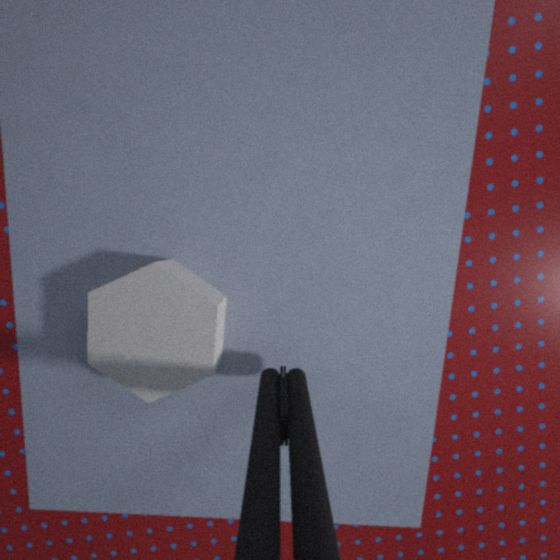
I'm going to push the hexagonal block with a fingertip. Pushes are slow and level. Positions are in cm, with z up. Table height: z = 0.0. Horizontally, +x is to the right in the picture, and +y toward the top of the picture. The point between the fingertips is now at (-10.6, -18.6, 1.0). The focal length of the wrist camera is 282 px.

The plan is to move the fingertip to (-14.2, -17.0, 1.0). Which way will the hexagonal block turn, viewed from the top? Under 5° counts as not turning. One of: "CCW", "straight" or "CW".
straight
